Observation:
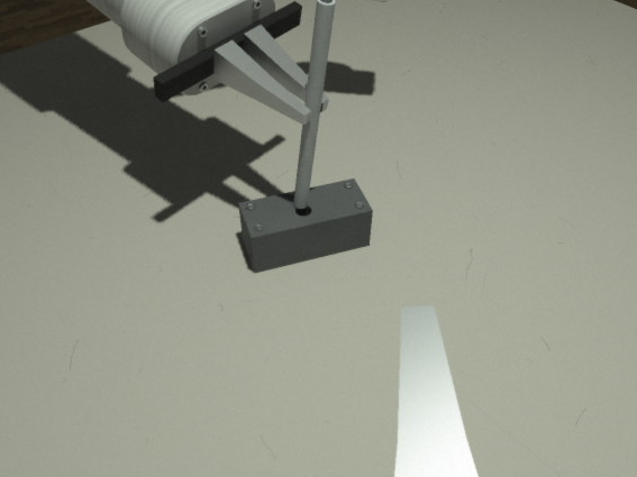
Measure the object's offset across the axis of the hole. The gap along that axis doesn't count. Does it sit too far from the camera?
Yes.
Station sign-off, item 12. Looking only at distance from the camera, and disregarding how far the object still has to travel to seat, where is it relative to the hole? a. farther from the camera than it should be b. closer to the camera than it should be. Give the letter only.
a
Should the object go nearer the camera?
Yes
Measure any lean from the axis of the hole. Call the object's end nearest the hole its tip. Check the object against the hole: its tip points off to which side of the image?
Left
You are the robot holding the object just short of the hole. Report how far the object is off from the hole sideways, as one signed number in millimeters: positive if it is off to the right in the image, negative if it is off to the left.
-1.6 mm
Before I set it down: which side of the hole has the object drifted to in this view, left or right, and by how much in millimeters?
Left, 1.6 millimeters
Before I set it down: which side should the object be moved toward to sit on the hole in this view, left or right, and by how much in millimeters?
Right, 1.6 millimeters
